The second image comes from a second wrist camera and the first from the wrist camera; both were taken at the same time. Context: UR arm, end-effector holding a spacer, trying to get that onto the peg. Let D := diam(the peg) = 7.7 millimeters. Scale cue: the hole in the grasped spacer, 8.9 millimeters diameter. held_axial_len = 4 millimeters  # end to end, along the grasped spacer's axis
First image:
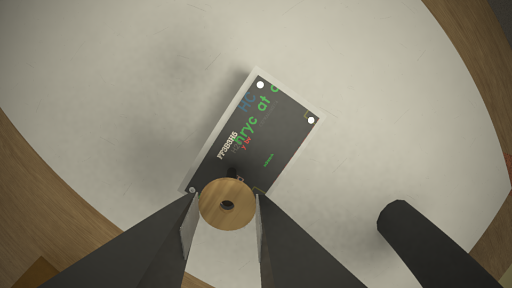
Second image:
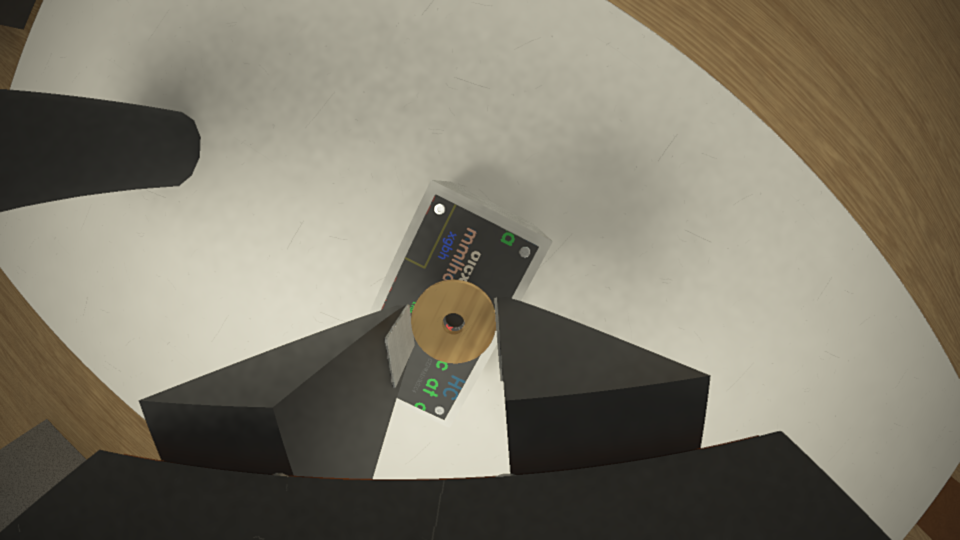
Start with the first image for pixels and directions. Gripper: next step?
It's lined up and straight, so slide it straight on.

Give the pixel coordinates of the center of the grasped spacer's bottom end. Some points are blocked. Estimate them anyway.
(227, 203)

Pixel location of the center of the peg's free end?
(227, 201)

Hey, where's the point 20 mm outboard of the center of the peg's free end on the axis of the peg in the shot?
(225, 218)

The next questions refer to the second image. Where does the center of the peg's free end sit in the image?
(454, 318)

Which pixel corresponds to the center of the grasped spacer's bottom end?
(454, 320)

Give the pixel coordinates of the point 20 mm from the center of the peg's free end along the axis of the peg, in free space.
(450, 334)

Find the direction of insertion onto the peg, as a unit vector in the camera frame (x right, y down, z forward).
[0.03, -0.21, 0.98]

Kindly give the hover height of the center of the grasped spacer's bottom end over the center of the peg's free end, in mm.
3.1

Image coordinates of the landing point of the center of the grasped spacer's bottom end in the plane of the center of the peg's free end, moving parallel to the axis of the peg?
(454, 318)

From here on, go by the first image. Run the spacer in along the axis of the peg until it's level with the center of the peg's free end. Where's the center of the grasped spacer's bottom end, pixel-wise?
(227, 201)
